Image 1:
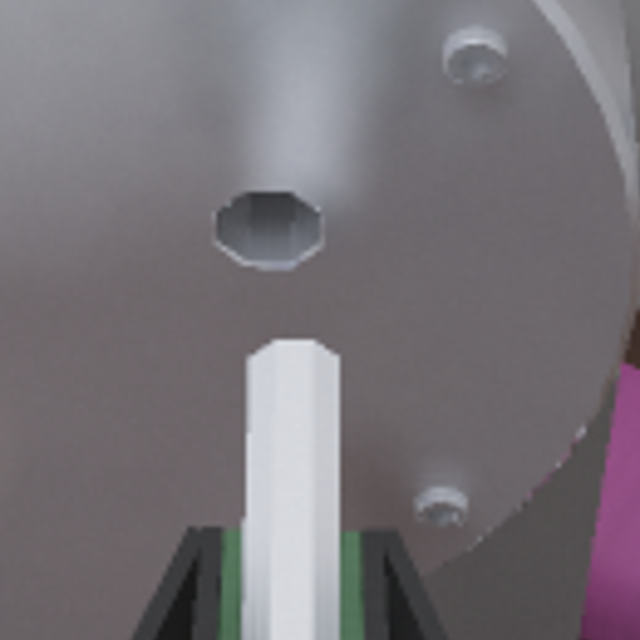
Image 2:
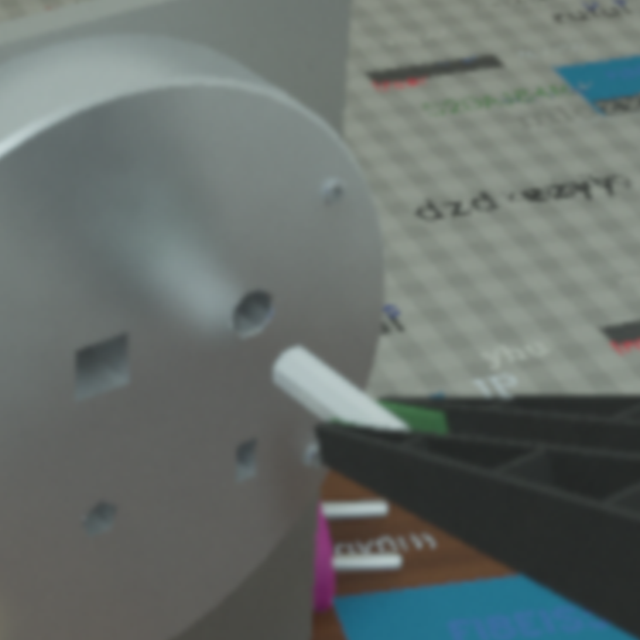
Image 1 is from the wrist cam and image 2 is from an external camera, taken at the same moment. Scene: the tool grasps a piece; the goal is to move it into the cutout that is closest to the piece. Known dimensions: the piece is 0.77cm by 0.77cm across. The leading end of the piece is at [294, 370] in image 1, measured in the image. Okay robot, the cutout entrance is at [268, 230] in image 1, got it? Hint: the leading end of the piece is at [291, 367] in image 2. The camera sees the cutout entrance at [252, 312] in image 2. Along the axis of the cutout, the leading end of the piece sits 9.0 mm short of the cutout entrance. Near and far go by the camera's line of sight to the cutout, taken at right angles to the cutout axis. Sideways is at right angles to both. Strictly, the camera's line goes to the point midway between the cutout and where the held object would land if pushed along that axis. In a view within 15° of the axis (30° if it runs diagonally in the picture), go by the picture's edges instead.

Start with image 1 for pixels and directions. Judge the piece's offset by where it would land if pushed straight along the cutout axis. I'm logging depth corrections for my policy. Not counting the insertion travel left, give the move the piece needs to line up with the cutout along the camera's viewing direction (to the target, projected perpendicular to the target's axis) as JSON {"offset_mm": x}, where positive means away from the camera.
{"offset_mm": -7.6}
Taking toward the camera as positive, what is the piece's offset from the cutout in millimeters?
-7.6 mm
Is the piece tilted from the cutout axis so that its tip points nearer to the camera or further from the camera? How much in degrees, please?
Further, 1°
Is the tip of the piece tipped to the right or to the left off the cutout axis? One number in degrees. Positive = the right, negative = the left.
-1
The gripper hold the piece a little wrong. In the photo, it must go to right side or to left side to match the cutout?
Left side
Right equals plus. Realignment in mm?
-2.7 mm
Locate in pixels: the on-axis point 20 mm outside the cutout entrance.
[260, 412]
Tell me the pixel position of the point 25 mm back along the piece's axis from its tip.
[291, 611]
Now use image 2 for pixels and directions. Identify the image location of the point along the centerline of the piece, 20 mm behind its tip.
[360, 419]
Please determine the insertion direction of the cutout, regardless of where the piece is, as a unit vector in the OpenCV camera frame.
[-0.60, -0.38, 0.70]
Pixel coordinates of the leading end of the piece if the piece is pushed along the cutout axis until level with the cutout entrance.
[261, 344]
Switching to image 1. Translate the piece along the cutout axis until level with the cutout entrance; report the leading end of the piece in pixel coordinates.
[297, 291]
